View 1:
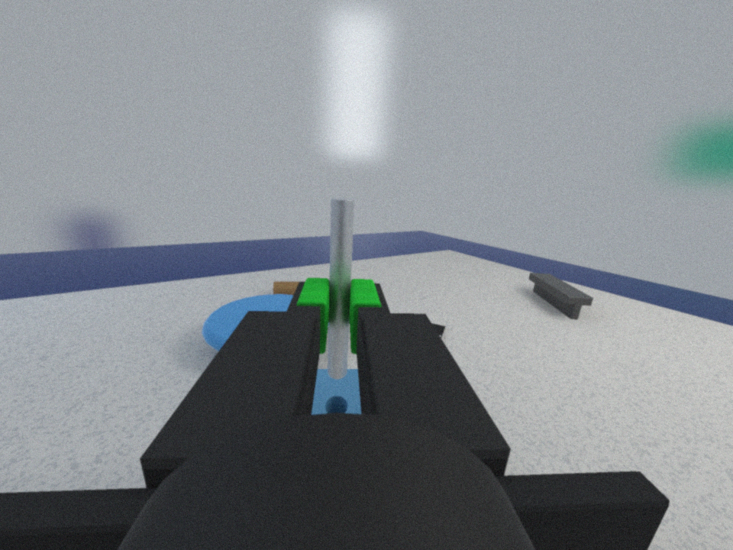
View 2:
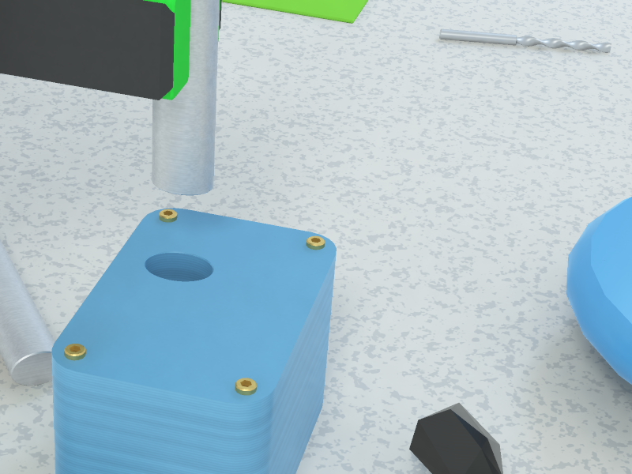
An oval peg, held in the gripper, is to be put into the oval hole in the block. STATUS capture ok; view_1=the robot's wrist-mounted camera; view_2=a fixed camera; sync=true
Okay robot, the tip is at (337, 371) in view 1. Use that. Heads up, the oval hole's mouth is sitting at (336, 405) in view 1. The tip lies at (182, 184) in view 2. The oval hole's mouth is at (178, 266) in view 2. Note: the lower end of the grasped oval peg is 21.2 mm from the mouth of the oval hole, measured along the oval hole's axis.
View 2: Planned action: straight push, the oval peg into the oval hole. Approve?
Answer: Yes. It's lined up and straight, so slide it straight in.

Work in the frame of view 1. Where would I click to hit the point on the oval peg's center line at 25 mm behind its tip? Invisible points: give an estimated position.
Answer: (338, 327)

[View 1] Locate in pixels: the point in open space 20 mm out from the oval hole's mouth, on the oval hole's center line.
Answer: (337, 373)

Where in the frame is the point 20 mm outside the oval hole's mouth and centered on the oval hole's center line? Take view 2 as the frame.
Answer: (180, 188)

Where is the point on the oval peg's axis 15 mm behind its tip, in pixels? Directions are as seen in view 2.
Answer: (183, 122)

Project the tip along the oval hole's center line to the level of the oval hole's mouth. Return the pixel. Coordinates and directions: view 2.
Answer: (180, 266)

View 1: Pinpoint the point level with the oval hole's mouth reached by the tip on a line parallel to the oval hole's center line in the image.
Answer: (336, 405)

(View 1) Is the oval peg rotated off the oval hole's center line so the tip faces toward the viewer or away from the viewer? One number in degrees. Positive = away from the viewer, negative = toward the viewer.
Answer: 0
